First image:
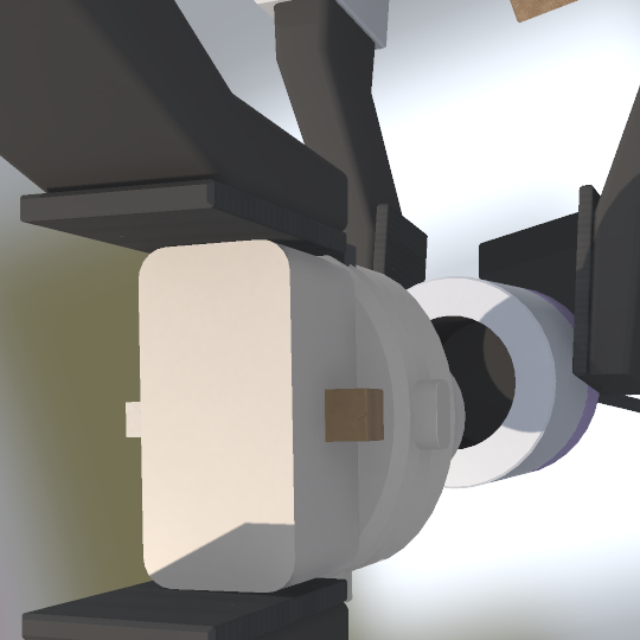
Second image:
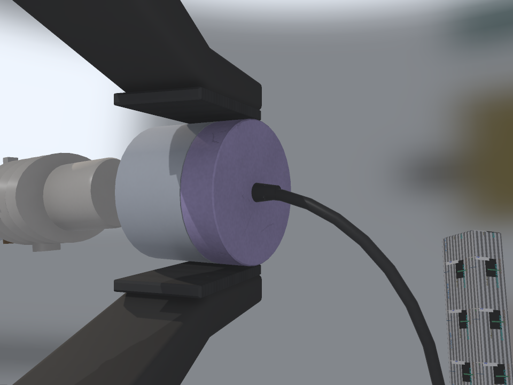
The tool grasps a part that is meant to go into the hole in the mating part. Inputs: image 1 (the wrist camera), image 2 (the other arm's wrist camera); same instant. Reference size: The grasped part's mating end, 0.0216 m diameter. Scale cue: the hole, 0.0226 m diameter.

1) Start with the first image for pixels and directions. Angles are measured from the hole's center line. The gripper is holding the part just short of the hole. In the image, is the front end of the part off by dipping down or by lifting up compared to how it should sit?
down

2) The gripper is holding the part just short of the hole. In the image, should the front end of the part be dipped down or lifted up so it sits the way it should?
up

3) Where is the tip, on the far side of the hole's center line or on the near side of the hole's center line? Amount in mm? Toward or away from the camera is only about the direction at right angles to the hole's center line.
0.2 mm to the far side

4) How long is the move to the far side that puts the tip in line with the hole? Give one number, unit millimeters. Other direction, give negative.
-0.2

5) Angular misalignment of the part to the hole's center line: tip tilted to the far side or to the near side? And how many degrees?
5 degrees to the far side

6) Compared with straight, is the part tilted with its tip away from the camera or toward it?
It's tilted with its tip away from the camera.
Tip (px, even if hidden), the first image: [397, 416]
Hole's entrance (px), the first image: [450, 382]
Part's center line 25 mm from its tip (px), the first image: [337, 416]
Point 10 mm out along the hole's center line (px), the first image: [428, 383]
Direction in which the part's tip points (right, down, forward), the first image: [0.37, -0.01, 0.93]
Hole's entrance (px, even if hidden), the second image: [163, 192]
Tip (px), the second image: [116, 192]
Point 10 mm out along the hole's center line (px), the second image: [136, 192]
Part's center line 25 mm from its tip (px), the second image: [60, 198]
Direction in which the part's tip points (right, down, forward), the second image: [0.86, -0.08, -0.50]
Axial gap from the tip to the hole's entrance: 23.1 mm
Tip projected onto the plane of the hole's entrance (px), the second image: [174, 192]
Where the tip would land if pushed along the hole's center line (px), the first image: [451, 412]

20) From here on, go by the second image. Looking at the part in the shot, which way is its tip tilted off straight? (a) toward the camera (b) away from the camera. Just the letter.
b

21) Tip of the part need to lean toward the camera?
Yes
